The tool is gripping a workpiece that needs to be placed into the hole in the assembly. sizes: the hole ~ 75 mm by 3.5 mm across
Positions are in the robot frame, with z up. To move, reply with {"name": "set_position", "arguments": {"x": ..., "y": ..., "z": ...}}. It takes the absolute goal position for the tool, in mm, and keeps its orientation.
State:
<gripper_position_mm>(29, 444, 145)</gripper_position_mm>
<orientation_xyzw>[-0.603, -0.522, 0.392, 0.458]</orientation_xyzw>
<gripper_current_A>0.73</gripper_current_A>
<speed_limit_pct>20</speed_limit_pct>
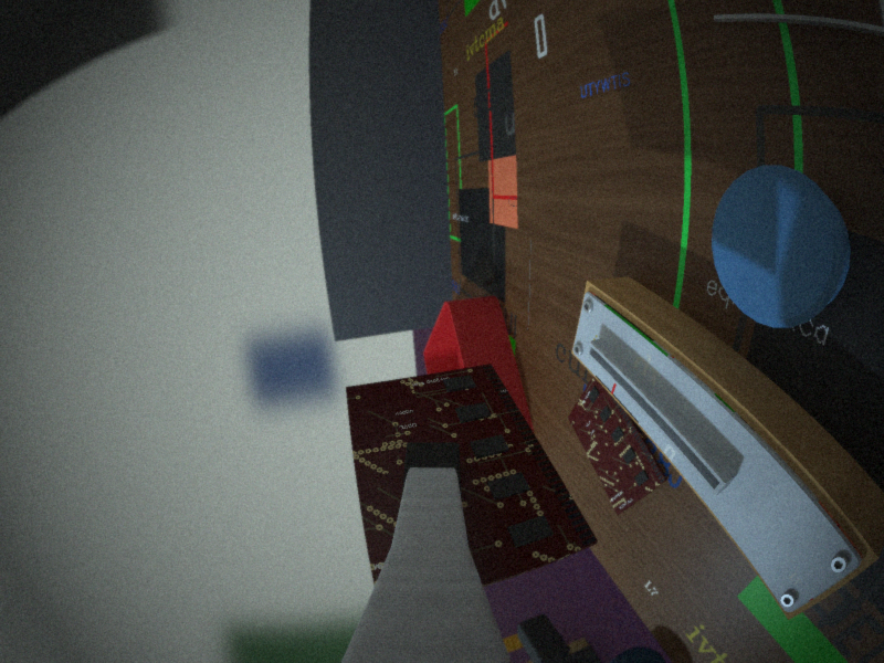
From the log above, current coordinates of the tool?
(29, 444, 145)

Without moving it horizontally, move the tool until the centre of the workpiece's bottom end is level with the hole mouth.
{"name": "set_position", "arguments": {"x": 29, "y": 444, "z": 101}}

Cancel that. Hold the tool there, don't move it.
{"name": "set_position", "arguments": {"x": 29, "y": 444, "z": 145}}
